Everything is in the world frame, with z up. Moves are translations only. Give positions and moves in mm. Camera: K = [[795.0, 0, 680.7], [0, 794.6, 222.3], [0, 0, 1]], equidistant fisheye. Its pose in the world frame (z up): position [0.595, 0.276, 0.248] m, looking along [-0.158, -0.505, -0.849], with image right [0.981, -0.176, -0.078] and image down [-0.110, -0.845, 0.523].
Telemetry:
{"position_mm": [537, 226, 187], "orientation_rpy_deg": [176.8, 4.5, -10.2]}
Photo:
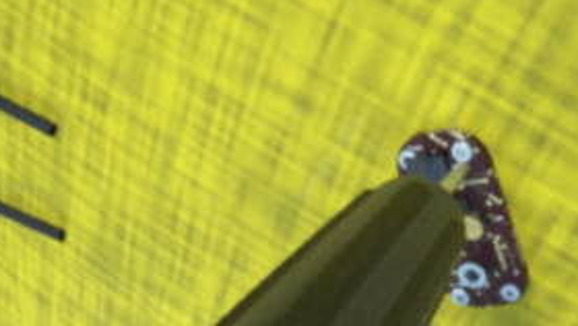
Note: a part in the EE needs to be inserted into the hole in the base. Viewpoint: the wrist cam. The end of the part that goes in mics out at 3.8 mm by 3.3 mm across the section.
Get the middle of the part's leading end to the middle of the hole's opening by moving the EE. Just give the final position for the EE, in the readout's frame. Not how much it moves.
[529, 194, 186]
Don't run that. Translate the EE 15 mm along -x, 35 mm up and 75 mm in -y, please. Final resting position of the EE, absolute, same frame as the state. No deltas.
[522, 151, 222]
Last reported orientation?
[176.8, 4.5, -10.2]
